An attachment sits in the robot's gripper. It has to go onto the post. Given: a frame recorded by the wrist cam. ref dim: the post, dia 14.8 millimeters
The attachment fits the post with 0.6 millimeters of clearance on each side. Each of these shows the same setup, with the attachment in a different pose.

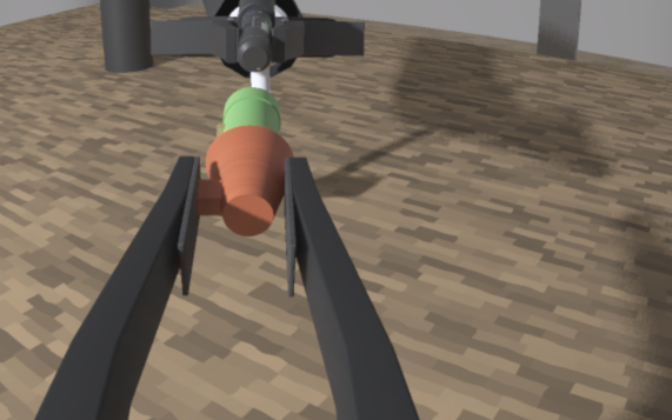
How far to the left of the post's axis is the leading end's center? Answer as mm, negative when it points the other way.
0.0
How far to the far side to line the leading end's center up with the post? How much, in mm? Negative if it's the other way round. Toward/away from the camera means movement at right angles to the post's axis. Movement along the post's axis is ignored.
0.0
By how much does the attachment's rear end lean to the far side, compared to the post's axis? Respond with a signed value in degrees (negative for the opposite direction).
0
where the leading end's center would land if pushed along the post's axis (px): (254, 58)
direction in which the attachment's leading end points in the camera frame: [0.00, -0.48, 0.88]

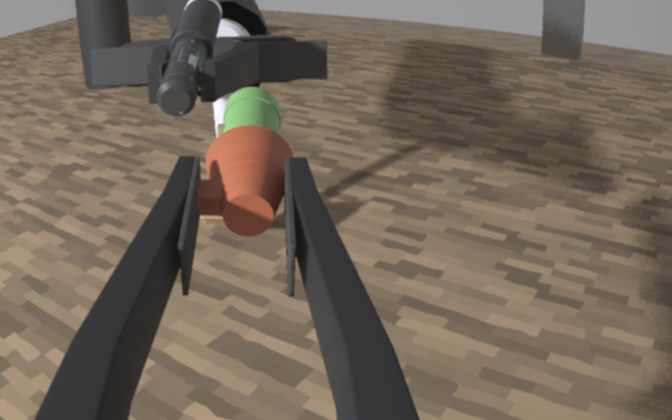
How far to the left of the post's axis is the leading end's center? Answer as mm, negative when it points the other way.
-27.9
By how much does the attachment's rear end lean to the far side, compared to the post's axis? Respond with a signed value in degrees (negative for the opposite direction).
0
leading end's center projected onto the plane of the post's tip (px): (252, 101)
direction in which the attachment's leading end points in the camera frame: [0.00, -0.48, 0.88]

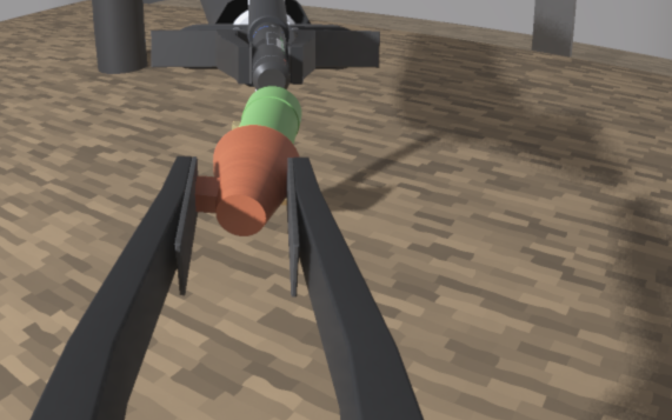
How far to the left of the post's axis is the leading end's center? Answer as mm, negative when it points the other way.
-0.1
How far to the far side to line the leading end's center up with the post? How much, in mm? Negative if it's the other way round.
-0.1
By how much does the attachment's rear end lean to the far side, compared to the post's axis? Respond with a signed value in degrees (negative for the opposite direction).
-1
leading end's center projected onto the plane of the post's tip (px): (271, 81)
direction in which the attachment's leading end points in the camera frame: [0.15, -0.48, 0.86]

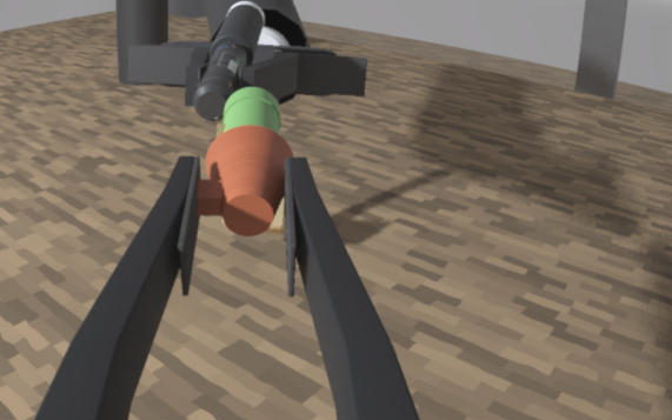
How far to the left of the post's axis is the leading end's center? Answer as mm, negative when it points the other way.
-14.5
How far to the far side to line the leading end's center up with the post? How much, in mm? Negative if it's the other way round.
5.0
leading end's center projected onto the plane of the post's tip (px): (254, 105)
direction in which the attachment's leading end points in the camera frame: [0.00, -0.48, 0.88]

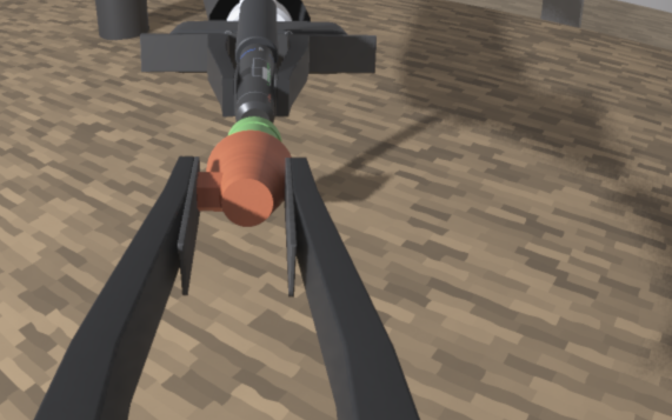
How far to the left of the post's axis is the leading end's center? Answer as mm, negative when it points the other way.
0.0
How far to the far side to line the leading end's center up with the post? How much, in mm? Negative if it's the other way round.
-0.4
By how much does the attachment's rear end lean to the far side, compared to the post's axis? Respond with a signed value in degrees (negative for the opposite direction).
-20
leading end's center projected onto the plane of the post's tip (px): (254, 121)
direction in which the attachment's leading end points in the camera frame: [0.02, -0.26, 0.97]

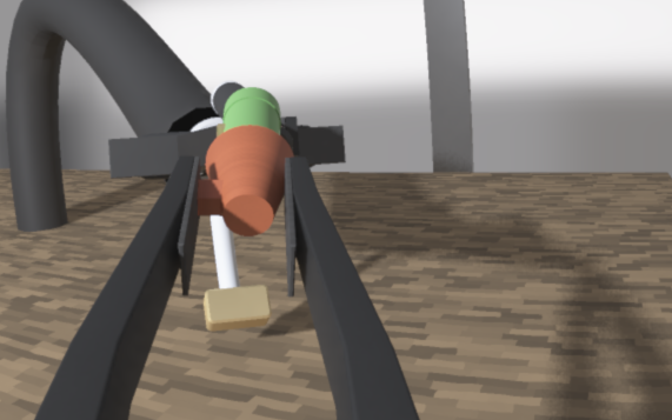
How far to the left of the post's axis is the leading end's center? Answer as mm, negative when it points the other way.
9.0
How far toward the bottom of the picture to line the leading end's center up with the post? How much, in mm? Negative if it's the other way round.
13.6
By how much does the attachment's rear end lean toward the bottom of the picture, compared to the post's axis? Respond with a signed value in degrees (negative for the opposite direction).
15
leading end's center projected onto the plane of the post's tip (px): (250, 110)
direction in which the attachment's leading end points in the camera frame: [0.00, -0.48, 0.88]

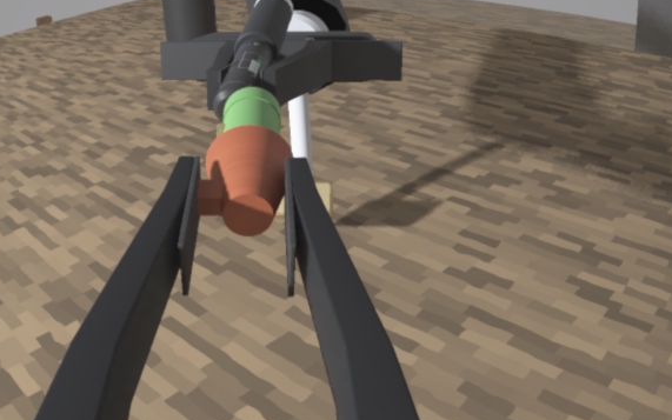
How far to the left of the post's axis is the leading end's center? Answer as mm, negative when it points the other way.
-6.9
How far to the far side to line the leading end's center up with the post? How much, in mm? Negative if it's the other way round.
3.1
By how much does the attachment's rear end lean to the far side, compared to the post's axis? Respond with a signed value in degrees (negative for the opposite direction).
-5
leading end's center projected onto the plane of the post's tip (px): (253, 110)
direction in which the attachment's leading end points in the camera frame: [0.00, -0.48, 0.88]

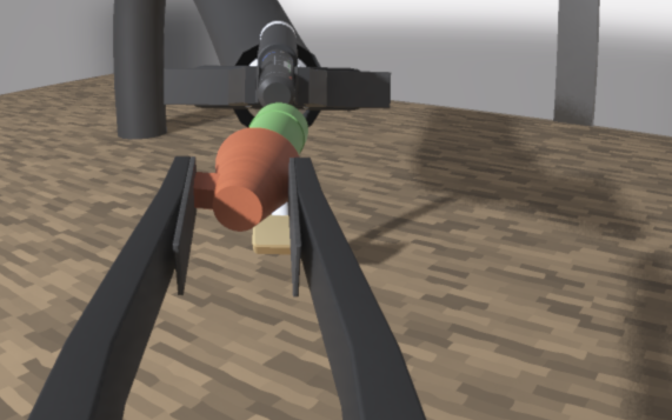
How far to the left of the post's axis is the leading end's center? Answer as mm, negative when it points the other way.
-1.6
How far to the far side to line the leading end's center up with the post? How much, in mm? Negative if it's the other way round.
-4.5
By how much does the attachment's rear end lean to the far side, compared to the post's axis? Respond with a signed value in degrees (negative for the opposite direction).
0
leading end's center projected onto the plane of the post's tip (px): (280, 107)
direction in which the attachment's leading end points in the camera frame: [0.20, -0.36, 0.91]
